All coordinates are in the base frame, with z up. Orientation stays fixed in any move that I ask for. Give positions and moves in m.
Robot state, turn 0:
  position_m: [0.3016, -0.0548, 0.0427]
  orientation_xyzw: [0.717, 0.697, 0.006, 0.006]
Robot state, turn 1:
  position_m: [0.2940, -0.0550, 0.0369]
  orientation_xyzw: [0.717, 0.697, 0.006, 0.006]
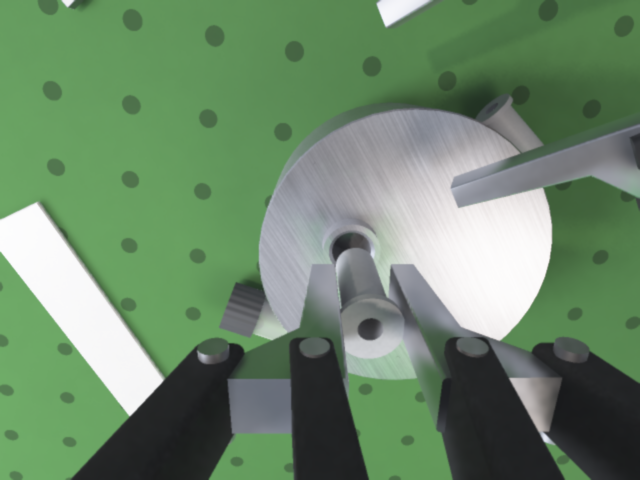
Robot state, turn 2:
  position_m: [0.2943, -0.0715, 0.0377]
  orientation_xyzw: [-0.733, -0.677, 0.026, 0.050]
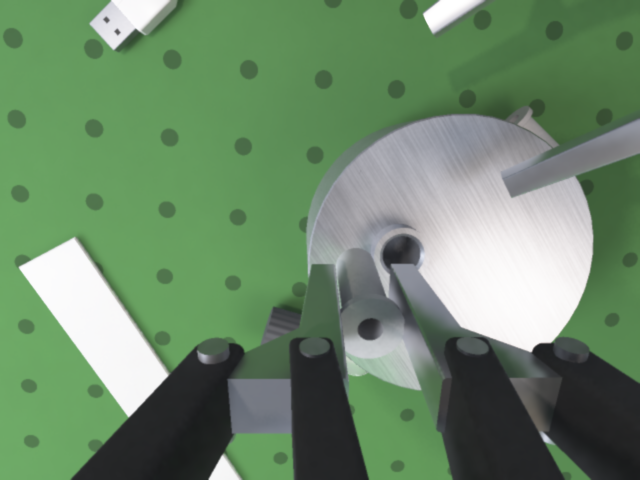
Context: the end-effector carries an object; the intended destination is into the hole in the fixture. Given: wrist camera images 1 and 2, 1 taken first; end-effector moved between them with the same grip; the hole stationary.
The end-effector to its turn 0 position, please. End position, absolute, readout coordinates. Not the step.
[0.3016, -0.0548, 0.0427]
